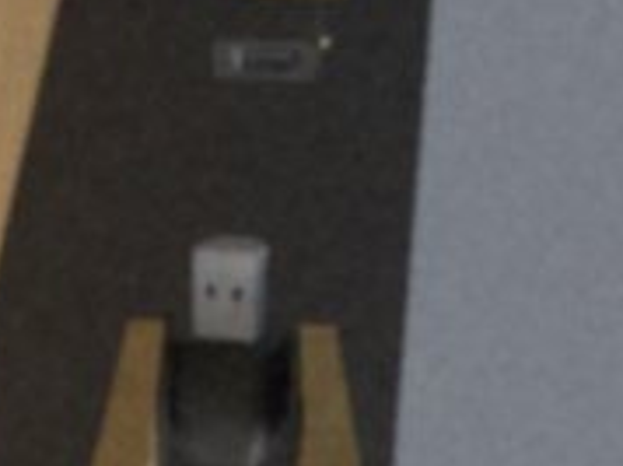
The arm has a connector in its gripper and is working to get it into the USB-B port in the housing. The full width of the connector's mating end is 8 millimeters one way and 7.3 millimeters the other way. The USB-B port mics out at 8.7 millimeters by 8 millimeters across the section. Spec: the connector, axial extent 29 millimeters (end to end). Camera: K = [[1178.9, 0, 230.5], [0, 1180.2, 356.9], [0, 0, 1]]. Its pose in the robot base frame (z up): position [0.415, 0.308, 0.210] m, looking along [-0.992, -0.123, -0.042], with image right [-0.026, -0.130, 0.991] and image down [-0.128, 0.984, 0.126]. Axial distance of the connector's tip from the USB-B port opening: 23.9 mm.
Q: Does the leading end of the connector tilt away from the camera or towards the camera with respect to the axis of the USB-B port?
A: Towards
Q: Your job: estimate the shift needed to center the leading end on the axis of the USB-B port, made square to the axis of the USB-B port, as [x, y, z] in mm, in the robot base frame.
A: [1.0, -0.3, 3.4]
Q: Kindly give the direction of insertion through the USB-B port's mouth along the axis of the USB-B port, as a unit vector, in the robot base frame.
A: [0.00, -1.00, -0.10]
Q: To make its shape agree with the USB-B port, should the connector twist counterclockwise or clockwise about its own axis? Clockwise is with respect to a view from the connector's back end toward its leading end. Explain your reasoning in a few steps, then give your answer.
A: Across its leading end, its midline runs from (204, 240) to (263, 245)
Matched to the USB-B port, that would run from (202, 242) to (265, 243)
So it's rolled about 18° counterclockwise
Answer: Clockwise
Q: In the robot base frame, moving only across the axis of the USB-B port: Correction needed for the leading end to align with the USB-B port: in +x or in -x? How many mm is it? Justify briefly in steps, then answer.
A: Move right ≈ 3.4 mm, along [-0.02, -0.10, 0.99]
Move away from the camera ≈ -1.0 mm, along [-1.00, 0.00, -0.02]
x: 3.4 × -0.02 + -1.0 × -1.0 = 0.9 mm
Answer: +x, 0.9 mm
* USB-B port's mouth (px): (265, 61)
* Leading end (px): (233, 242)
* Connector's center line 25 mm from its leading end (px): (229, 426)
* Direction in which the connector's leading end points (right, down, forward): [0.02, -0.96, -0.29]
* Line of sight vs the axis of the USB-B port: 69°
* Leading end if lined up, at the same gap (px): (260, 241)
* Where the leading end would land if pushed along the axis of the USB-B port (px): (239, 63)
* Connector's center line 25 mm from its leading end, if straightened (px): (227, 438)
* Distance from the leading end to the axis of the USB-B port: 3.5 mm
